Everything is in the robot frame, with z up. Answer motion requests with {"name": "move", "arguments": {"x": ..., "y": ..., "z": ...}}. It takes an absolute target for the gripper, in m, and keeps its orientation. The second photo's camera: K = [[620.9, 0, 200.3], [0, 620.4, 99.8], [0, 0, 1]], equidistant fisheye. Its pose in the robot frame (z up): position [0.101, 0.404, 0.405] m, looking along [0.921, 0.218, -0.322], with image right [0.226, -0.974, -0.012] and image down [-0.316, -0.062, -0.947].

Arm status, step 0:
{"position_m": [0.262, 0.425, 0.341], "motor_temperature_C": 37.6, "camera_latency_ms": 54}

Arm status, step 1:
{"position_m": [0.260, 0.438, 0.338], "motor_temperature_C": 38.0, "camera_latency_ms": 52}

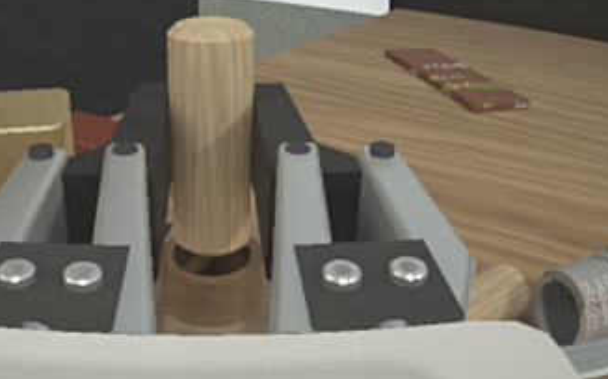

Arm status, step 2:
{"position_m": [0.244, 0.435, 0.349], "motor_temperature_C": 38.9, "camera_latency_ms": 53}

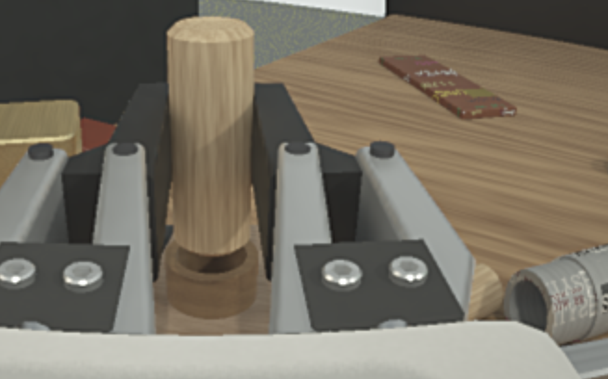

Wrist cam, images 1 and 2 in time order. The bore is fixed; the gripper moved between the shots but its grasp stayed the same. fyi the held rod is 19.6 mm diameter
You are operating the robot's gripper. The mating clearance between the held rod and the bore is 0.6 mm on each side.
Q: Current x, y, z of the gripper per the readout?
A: [0.244, 0.435, 0.349]

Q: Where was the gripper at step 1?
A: [0.260, 0.438, 0.338]
